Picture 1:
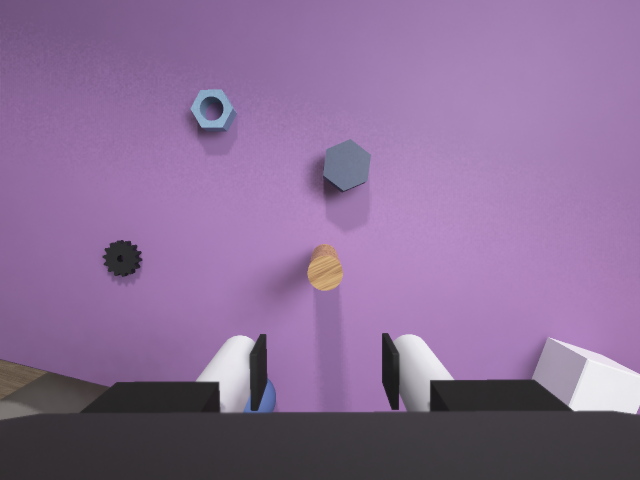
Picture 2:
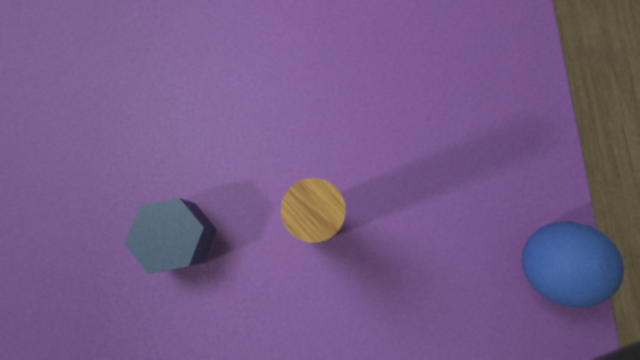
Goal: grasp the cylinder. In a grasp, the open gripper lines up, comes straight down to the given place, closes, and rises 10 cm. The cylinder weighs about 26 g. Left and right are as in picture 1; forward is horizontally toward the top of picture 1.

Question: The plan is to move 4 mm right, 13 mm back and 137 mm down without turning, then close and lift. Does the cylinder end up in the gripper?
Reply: No.
